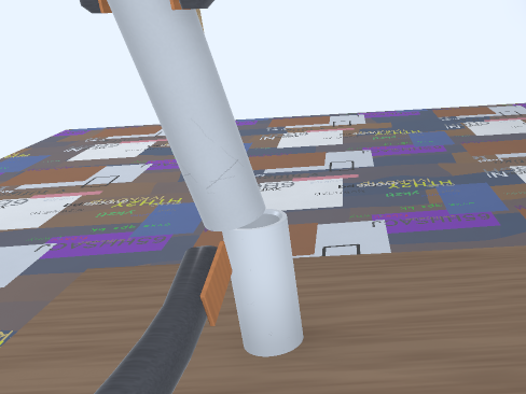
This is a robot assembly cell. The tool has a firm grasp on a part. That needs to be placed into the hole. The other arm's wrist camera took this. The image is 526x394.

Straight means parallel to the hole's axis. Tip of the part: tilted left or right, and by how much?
Right by 10°
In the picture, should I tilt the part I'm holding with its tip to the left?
Yes
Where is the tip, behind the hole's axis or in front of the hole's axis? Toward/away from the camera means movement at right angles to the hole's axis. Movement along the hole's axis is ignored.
In front
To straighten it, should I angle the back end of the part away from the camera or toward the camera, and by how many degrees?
Away from the camera, 7 degrees
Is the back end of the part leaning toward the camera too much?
Yes
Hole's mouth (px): (254, 218)
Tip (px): (235, 215)
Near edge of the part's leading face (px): (237, 228)
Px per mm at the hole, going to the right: 2.5
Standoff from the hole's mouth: 19.0 mm
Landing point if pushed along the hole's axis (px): (244, 269)
